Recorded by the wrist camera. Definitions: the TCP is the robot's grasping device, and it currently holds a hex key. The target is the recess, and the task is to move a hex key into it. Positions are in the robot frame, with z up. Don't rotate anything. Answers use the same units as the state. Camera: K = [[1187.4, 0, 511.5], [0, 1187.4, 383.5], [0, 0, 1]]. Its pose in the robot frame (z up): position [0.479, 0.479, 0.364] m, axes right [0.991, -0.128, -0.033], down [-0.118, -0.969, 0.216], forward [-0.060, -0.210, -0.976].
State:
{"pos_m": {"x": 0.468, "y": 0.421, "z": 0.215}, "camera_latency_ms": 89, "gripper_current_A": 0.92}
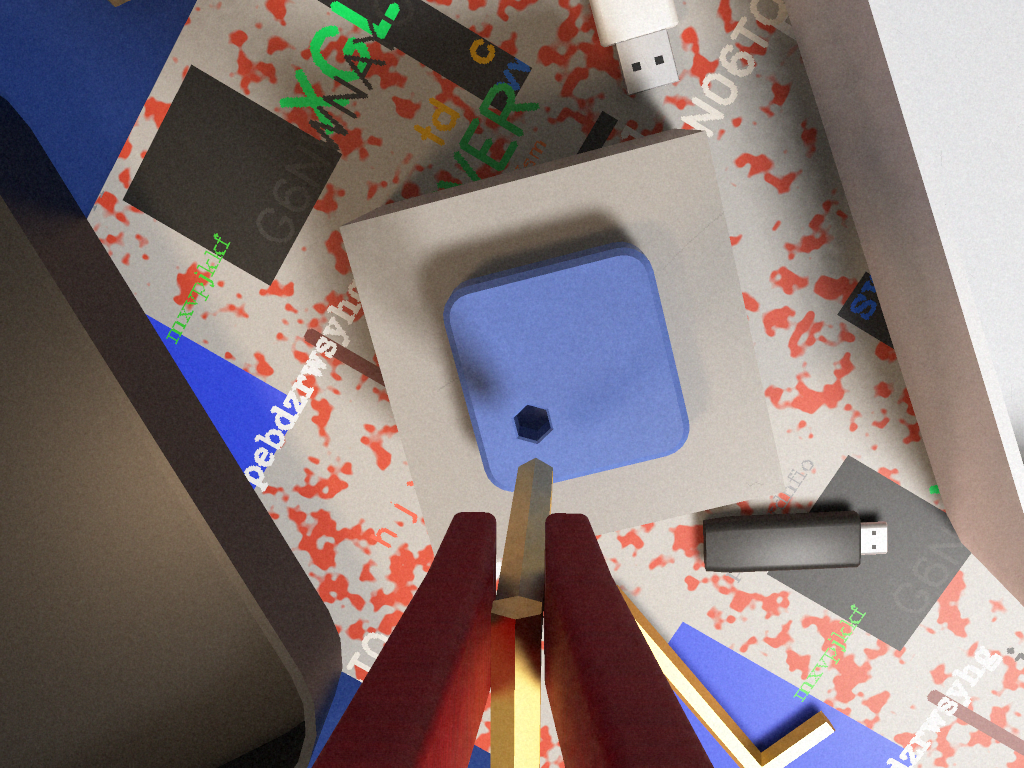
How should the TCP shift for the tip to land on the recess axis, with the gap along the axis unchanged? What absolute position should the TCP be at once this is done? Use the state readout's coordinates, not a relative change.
{"x": 0.468, "y": 0.426, "z": 0.215}
